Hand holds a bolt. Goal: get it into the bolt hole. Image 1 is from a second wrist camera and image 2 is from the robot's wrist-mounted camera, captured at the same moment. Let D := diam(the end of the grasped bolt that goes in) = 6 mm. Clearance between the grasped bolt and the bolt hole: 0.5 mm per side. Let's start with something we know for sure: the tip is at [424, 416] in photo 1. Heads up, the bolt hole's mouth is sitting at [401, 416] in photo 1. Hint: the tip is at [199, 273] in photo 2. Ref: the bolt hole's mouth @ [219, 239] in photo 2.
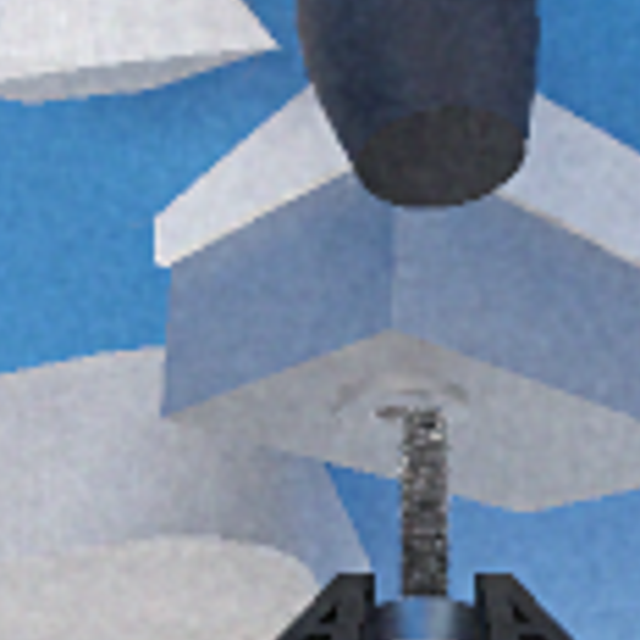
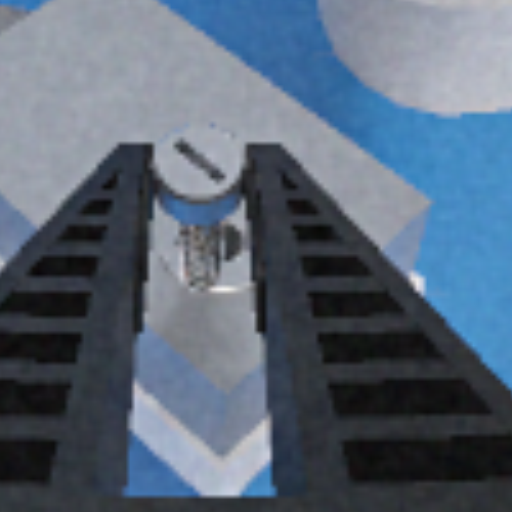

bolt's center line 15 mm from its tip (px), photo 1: [424, 537]
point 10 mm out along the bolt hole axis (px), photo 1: [400, 494]
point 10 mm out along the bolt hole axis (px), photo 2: [221, 199]
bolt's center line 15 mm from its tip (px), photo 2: [199, 219]
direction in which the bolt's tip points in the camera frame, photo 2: [0.00, 0.55, 0.83]
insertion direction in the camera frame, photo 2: [-0.01, 0.62, 0.78]
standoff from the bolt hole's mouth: 2.3 mm
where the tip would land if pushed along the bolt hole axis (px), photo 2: [199, 281]
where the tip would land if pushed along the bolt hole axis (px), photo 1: [424, 398]
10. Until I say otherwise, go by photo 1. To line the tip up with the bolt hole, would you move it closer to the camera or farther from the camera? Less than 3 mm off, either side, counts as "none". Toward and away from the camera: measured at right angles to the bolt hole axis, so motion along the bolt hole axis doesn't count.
farther
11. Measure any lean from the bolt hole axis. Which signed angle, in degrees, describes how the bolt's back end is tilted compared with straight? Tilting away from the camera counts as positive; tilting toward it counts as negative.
-5°
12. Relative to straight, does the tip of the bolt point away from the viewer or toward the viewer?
away
